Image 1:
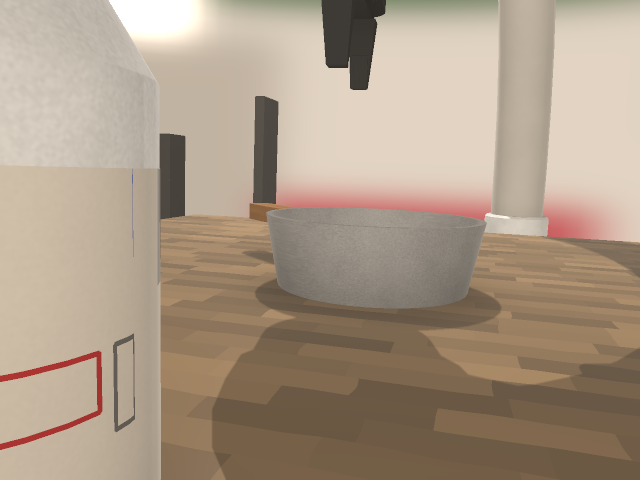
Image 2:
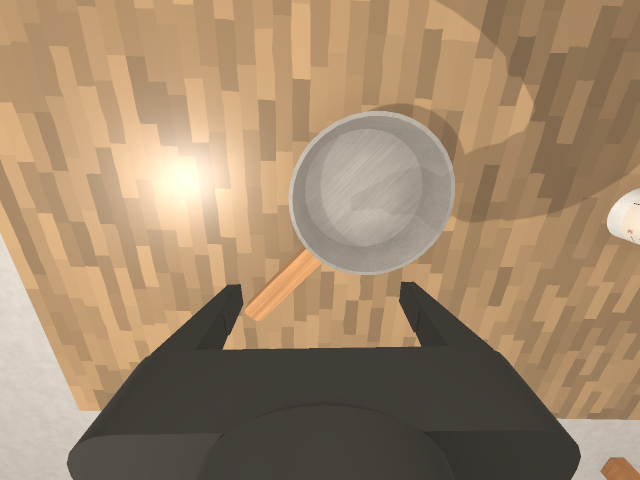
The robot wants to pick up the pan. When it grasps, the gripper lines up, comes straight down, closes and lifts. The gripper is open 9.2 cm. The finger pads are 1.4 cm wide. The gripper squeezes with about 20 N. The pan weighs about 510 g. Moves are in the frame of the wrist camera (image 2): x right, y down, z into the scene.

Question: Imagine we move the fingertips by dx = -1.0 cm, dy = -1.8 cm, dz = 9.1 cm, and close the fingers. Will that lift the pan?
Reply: No.

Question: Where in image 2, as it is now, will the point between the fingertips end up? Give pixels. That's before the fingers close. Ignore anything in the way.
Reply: [309, 253]

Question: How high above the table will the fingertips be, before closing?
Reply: 5.3 cm
